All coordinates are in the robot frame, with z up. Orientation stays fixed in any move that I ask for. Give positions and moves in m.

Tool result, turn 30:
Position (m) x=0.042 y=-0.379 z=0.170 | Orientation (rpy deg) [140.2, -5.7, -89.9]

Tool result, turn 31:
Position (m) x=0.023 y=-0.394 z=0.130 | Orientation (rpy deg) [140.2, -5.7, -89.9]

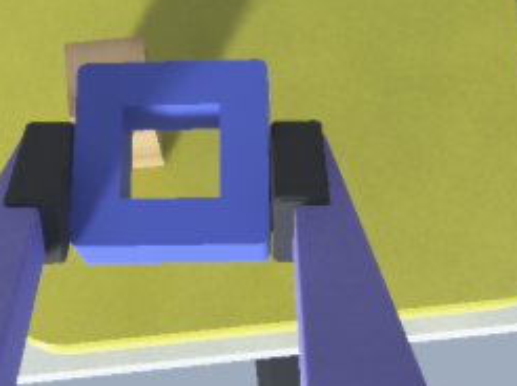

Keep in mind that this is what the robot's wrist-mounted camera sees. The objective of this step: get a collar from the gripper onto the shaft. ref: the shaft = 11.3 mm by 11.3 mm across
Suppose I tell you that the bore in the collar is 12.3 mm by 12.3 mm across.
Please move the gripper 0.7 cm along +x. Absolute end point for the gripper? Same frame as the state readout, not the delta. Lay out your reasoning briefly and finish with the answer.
Now at x=0.023 y=-0.394 z=0.130
Move by x=0.007 y=0.000 z=0.000
x: 0.023 + 0.007 = 0.030
y: -0.394 + 0.000 = -0.394
z: 0.130 + 0.000 = 0.130
Answer: x=0.030 y=-0.394 z=0.130
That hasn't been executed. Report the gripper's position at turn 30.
x=0.042 y=-0.379 z=0.170
